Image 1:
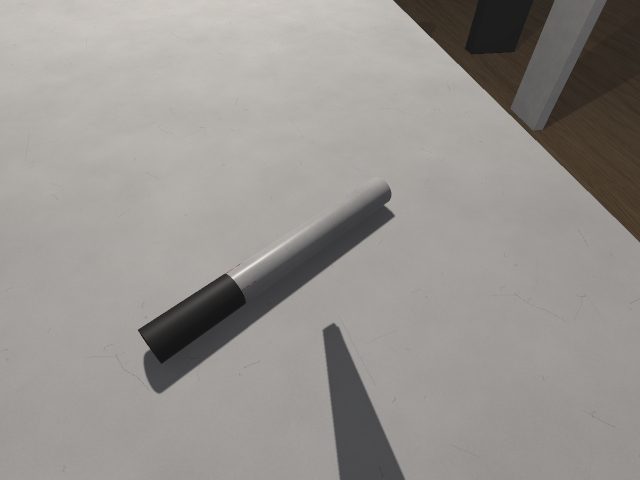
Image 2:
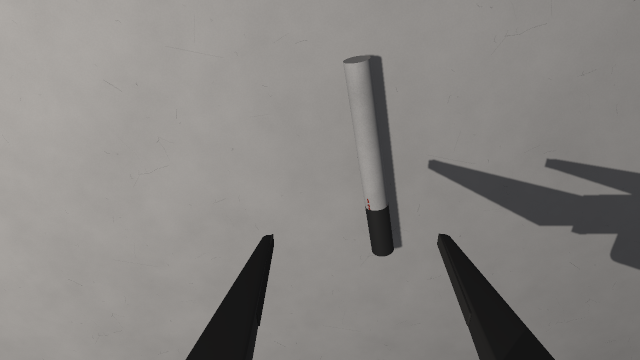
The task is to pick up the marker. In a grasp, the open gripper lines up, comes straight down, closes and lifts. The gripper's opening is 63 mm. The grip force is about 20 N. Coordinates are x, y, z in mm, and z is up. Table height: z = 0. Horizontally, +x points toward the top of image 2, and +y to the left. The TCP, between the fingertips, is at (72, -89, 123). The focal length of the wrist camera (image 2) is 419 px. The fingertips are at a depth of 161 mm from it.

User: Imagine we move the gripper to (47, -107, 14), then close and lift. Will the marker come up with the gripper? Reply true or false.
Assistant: false

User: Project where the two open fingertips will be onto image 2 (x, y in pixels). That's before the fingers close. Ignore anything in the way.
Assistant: (322, 168) and (420, 167)

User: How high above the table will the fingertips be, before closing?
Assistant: 14 mm

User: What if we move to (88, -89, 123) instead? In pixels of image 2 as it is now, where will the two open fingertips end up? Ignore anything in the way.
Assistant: (272, 204) and (444, 203)

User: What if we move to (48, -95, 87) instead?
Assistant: (296, 234) and (425, 233)
